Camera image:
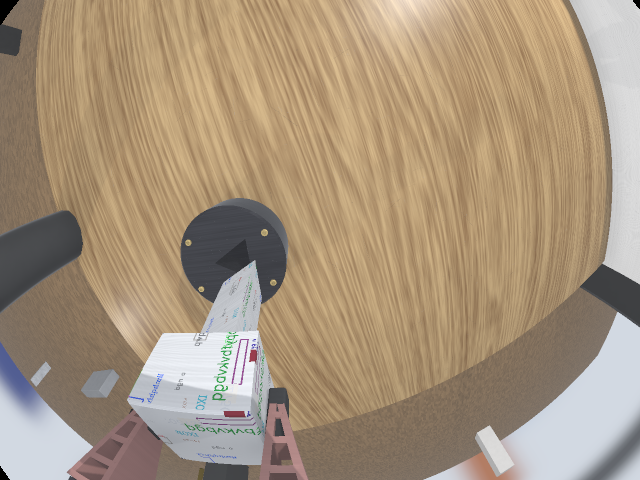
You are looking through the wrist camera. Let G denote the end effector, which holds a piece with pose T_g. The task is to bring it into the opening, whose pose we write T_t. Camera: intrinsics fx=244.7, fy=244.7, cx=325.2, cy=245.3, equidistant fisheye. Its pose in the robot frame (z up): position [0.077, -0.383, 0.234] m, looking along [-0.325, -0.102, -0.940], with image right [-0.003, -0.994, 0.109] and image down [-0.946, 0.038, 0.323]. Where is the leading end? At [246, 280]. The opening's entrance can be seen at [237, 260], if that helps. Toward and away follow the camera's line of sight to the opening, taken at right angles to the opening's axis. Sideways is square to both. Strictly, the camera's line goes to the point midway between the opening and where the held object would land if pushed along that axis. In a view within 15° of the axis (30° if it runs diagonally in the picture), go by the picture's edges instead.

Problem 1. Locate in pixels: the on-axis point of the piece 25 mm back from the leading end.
[241, 296]

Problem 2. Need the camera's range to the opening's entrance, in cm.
21.1 cm

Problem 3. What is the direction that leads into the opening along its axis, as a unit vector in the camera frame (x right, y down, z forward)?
[-0.11, -0.32, 0.94]

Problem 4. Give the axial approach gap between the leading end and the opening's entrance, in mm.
13.3

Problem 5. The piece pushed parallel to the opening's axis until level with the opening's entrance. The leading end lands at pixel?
[249, 273]

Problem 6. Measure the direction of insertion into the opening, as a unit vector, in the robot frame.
[0.00, 0.00, -1.00]

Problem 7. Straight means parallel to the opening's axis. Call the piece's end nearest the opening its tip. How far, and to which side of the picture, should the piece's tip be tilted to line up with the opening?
2° to the right

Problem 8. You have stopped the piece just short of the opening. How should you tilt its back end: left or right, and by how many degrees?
Left, 2°

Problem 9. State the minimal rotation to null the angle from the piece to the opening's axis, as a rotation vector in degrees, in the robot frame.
[-2, 0, 0]

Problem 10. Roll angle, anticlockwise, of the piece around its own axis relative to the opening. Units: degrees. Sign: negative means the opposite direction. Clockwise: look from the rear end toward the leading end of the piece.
-2

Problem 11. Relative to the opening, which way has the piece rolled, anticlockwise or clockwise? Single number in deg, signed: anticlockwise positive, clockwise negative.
-2

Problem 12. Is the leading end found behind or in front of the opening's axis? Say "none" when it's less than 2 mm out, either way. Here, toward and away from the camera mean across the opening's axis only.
Behind

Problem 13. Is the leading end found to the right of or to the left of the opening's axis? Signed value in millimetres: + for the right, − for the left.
+14.0

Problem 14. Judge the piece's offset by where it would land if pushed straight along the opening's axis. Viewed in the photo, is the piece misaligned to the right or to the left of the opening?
Right
